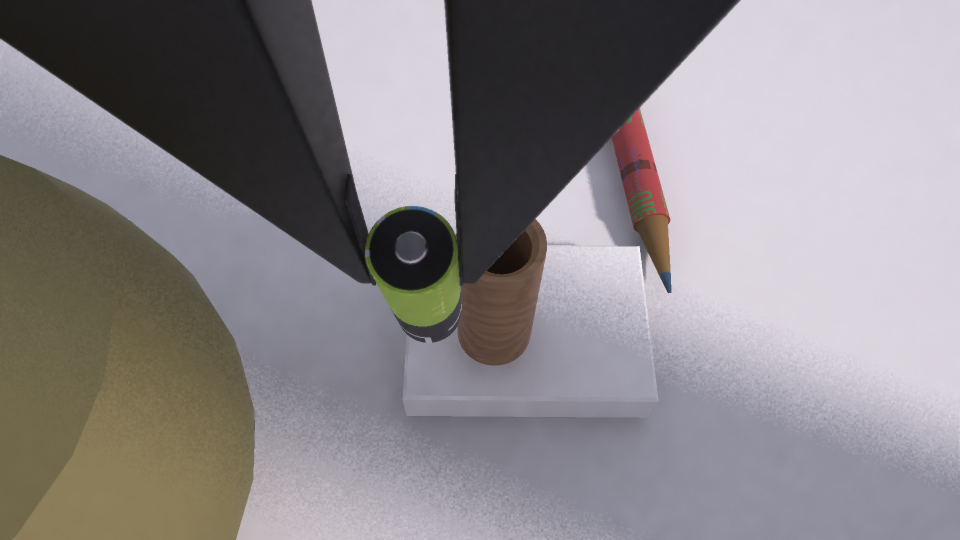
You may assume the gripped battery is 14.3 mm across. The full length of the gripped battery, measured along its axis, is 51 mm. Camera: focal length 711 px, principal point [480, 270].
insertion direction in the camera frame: [-0.02, 0.49, 0.87]
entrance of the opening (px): [501, 243]
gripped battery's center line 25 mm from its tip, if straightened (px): [423, 253]
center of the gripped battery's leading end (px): [429, 310]
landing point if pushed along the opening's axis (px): [429, 314]
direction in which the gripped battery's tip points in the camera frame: [-0.01, 0.24, 0.97]
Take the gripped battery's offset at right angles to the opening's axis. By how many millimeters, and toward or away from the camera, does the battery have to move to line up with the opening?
19 mm away from the camera.
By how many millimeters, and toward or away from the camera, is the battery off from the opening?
19 mm toward the camera.
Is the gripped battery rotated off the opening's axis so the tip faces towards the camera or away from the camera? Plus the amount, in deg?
15 degrees away
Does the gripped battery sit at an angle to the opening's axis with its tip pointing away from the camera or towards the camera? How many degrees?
15 degrees away
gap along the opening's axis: 2 mm
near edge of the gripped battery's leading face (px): [429, 343]
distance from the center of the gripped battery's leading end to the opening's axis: 25 mm
